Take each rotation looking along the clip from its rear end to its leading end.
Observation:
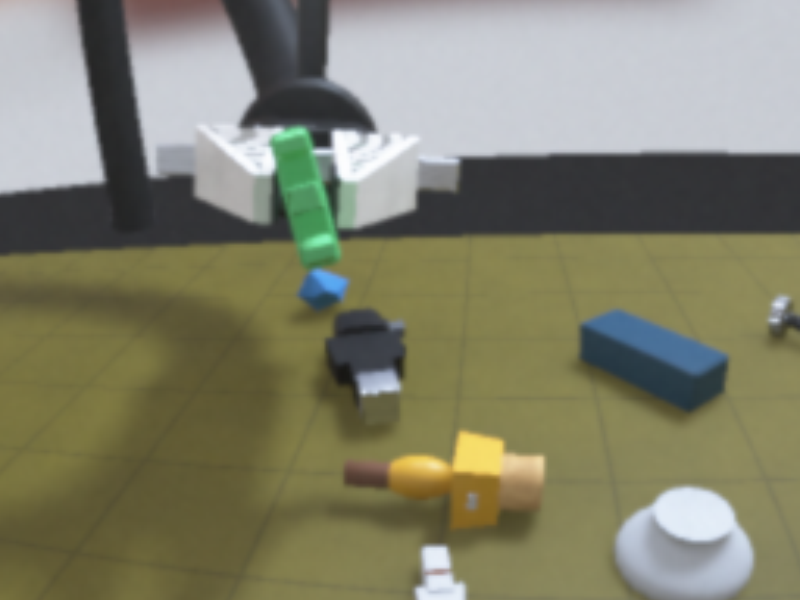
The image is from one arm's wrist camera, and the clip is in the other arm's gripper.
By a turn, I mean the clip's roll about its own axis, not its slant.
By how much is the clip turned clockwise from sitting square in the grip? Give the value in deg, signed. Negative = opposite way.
18
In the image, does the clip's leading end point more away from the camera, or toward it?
toward
